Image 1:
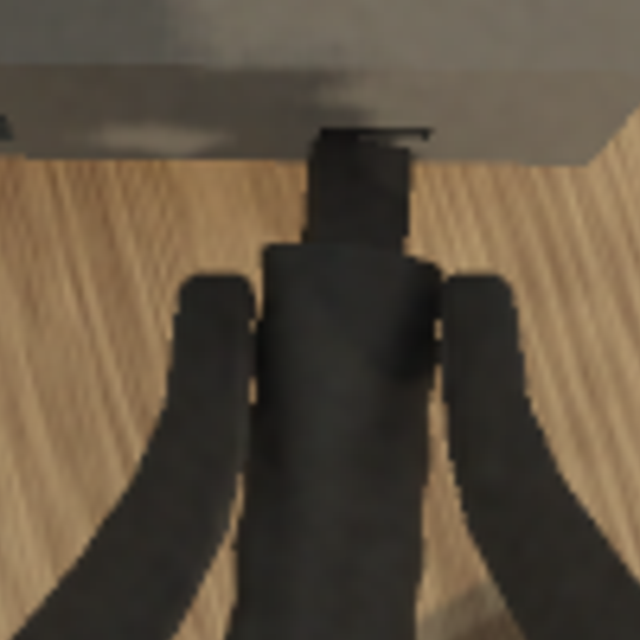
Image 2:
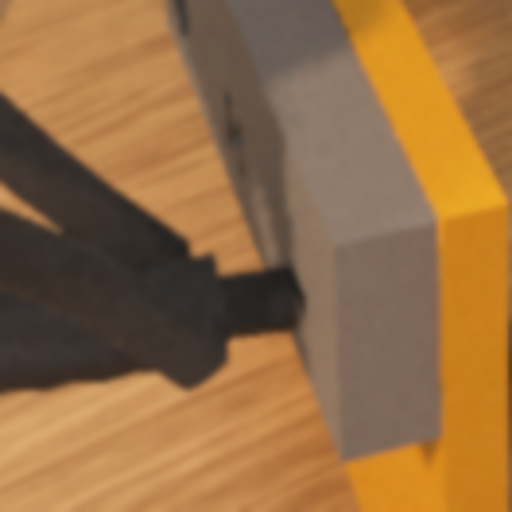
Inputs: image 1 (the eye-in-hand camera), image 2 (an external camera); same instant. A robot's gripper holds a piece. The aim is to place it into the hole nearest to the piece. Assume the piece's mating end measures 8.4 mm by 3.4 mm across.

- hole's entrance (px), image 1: [374, 133]
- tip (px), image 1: [362, 144]
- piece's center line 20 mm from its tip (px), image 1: [343, 377]
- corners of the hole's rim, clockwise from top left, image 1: [319, 126], [432, 128], [427, 139], [317, 137]
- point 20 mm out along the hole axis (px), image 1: [374, 370]
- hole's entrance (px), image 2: [297, 288]
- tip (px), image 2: [292, 298]
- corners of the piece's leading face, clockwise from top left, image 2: [288, 267], [298, 317], [296, 329], [287, 279]
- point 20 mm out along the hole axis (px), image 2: [154, 323]
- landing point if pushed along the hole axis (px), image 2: [296, 297]
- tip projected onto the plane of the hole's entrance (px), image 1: [362, 138]
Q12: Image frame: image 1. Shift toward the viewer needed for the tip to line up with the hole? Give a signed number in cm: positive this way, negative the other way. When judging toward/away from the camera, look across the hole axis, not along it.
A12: 0.22
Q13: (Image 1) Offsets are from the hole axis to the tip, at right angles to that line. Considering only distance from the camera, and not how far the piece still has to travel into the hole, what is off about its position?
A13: It is too far from the camera
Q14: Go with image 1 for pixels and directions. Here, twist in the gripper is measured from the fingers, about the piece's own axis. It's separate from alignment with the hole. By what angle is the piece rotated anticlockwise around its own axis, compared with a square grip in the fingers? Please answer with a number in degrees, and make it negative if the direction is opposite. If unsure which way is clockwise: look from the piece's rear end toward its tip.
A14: -22
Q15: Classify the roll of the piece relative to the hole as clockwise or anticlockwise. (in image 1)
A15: clockwise
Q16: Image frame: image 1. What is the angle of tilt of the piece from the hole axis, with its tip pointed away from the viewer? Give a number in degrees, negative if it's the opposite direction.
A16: 4
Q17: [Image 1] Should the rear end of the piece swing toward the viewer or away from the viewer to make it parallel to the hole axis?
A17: away
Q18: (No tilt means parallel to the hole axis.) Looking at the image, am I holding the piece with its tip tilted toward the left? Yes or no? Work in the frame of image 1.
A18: No
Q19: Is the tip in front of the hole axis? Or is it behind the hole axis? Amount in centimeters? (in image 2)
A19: 0.22 cm behind
